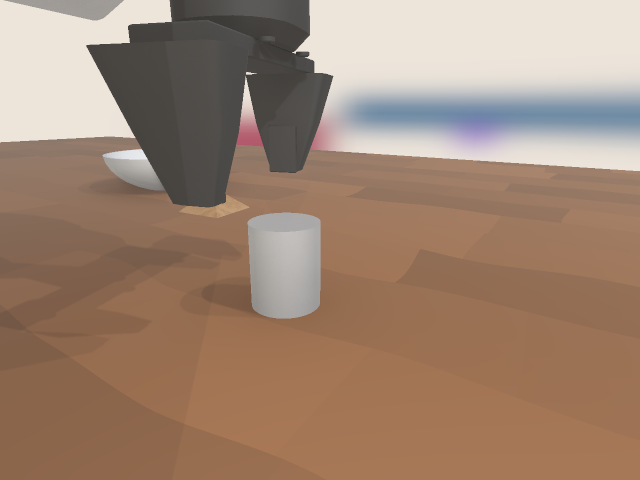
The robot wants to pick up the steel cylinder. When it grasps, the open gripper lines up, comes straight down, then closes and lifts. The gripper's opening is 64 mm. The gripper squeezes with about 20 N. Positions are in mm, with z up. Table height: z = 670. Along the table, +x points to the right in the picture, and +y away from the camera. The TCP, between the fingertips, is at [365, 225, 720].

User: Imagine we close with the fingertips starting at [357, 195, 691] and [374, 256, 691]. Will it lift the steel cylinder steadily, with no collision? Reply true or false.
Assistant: true
